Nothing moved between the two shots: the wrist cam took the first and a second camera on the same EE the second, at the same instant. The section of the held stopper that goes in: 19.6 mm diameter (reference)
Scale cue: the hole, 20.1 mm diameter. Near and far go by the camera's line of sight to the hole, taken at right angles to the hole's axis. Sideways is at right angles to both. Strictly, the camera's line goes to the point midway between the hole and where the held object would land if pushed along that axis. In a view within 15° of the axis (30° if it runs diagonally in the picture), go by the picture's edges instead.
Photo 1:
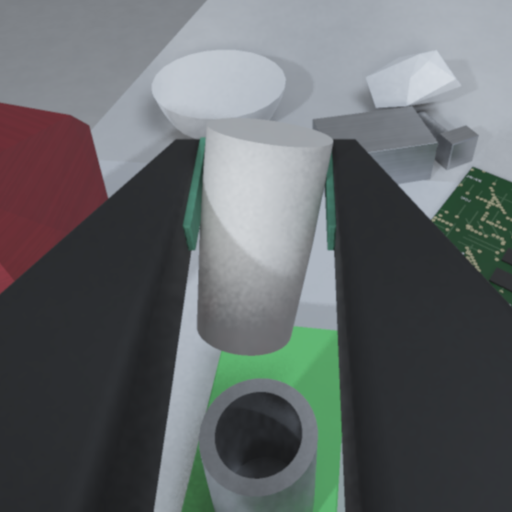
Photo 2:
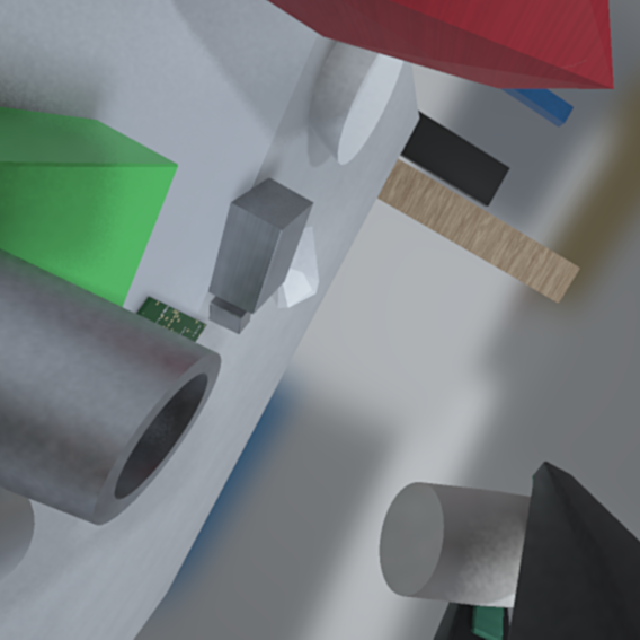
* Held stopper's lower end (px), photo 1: [244, 328]
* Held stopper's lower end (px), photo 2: [409, 536]
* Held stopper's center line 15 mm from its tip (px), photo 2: [474, 543]
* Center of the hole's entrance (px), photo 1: [258, 432]
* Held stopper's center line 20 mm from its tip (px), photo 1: [258, 225]
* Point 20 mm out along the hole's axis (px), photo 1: [254, 387]
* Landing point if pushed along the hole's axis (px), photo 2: [167, 429]
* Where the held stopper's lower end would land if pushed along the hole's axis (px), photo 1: [255, 432]
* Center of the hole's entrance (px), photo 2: [165, 433]
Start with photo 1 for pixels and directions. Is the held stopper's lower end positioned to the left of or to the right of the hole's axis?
Left
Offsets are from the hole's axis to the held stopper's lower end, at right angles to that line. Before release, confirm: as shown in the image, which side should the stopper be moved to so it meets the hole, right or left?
Right
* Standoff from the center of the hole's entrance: 41.0 mm
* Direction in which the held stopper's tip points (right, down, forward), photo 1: [-0.14, 0.95, 0.27]
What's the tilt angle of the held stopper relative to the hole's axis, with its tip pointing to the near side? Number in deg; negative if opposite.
23.9
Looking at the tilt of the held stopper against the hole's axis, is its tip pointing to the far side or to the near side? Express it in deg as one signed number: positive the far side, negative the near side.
-23.9
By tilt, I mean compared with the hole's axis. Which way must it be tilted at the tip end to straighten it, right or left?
right
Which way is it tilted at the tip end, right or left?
left
